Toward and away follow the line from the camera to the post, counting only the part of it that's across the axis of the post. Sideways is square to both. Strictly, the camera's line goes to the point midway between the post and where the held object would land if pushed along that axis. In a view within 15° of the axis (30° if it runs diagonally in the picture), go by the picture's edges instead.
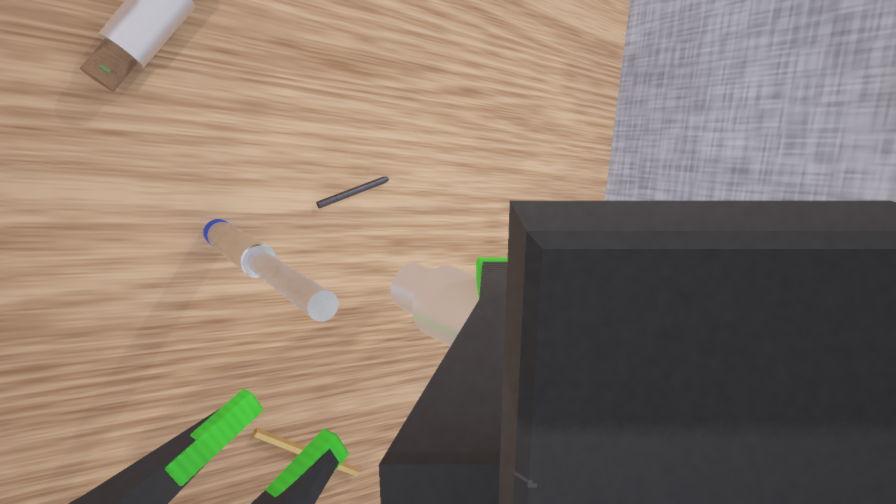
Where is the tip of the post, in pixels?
(323, 306)

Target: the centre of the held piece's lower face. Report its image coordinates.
(410, 285)

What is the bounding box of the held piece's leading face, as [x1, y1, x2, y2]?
[390, 262, 428, 308]

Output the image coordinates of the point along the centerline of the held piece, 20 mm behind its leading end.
(455, 306)

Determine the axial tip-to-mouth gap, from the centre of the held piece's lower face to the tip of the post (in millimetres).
2 mm

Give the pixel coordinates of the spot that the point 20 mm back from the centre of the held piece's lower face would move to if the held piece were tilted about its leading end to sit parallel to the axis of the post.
(448, 303)

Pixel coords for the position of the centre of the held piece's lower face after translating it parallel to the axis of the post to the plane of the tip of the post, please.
(407, 284)

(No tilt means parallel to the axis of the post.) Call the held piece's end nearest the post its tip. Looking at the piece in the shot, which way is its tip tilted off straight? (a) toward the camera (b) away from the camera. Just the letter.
a

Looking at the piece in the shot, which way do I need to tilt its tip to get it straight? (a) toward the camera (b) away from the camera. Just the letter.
b

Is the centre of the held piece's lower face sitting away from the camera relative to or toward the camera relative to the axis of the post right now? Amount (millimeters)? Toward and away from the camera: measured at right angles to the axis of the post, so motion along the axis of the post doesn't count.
away, 20 mm

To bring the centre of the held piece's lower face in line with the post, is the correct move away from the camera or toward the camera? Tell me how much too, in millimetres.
toward, 20 mm

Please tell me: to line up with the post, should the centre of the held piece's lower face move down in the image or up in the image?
down
